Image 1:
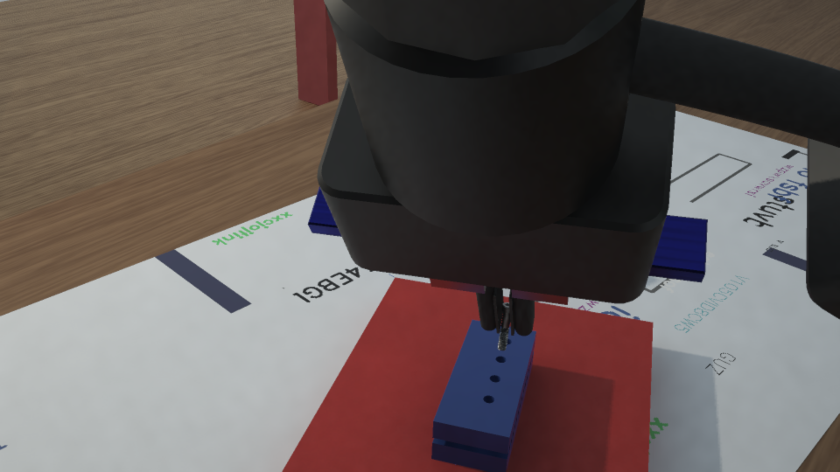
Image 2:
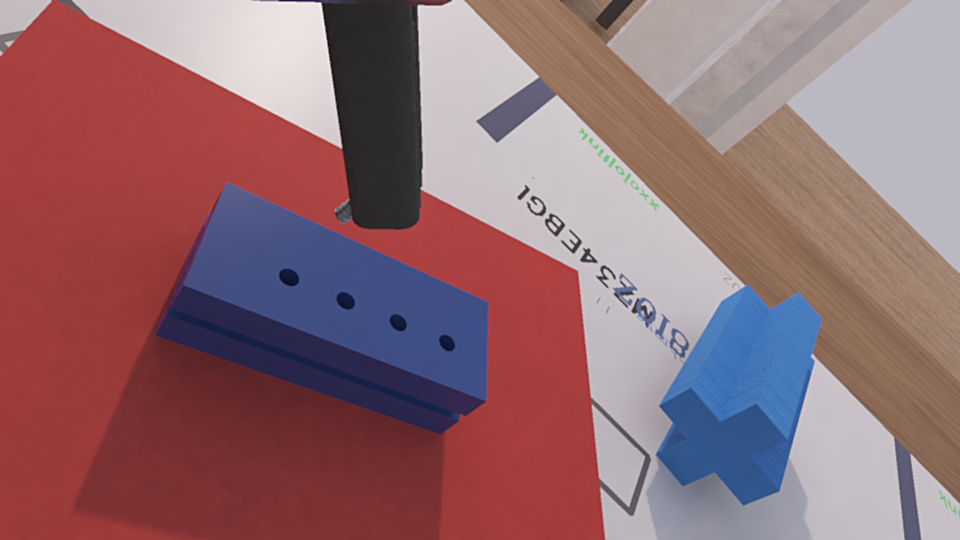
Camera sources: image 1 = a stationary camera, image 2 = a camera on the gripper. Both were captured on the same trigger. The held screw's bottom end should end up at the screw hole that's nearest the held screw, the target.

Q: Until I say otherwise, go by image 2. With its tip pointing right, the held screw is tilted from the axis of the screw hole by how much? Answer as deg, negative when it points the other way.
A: -12
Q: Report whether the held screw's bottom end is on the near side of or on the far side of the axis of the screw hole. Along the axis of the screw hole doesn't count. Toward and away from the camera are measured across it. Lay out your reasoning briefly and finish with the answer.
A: Image 2: tip at (341, 215), screw hole at (289, 277)
Image 1: tip at (501, 348), screw hole at (488, 399)
Let g be the gap along the axis, d the offset away from image 2's camera, and s the offset to the right in image 2
s ≈ 0.8 mm
In image 2 it looks 13.2 mm out along the axis: 0.65 g + 0.76 d = 13.2
In image 1 it looks 2.8 mm across the axis (right is positive): -0.91 d + 0.41 s = 2.8
Solving: g = 23.5 mm, d = -2.7 mm
=> near side
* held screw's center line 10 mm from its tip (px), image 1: (505, 322)
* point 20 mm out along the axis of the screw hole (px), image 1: (492, 355)
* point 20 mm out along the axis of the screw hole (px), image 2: (334, 215)
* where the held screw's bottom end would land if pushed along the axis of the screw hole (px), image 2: (286, 288)
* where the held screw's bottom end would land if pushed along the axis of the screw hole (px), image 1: (496, 400)
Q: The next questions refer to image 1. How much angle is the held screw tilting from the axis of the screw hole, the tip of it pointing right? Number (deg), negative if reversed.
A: -3
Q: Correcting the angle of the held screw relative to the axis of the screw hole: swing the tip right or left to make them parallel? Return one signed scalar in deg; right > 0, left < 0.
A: 3
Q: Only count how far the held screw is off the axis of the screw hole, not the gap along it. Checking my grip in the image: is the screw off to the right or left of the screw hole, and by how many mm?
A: Right, 2.8 mm
